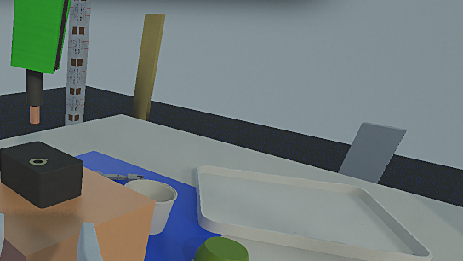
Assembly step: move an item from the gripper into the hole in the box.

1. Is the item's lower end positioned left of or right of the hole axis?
Left
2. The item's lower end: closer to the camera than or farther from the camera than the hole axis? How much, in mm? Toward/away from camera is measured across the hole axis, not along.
Farther, 6.6 mm
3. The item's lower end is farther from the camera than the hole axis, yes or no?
Yes
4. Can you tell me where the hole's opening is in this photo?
x=38, y=161
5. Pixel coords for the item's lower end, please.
x=34, y=123
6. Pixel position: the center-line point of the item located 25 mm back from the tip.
x=34, y=76
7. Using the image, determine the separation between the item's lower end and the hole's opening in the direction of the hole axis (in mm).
20.5 mm
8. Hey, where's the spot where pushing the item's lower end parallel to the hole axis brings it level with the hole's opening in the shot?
x=34, y=157
